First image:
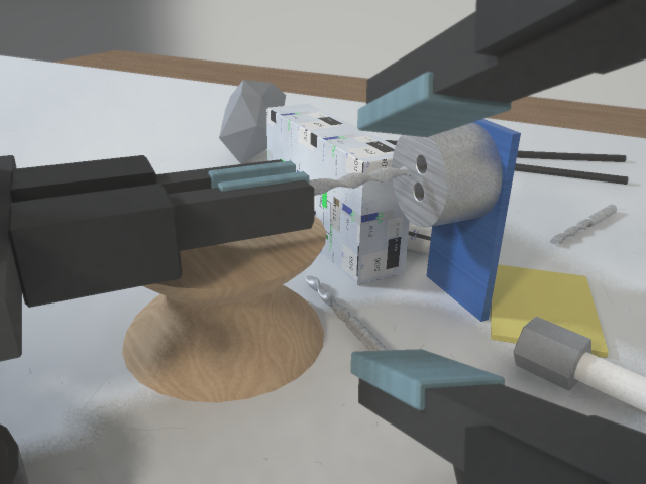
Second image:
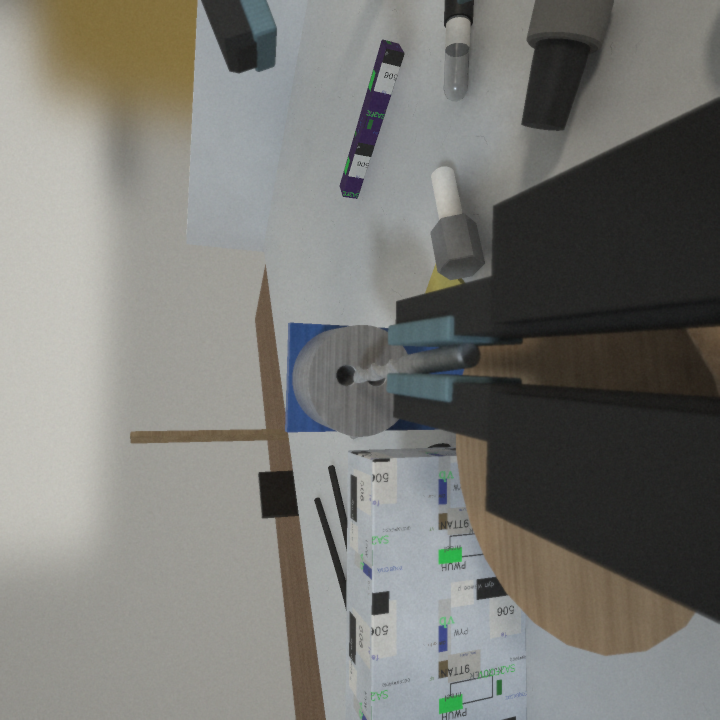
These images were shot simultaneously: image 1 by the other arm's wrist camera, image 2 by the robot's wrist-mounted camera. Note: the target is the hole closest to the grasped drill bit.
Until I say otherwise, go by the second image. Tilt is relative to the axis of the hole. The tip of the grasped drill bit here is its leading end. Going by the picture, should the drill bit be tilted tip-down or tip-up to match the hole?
tip-up
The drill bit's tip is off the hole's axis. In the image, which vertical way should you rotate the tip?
Up
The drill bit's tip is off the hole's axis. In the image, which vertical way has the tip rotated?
Down
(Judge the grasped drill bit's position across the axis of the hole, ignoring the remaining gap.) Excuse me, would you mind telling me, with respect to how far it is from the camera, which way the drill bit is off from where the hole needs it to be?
Too far from the camera
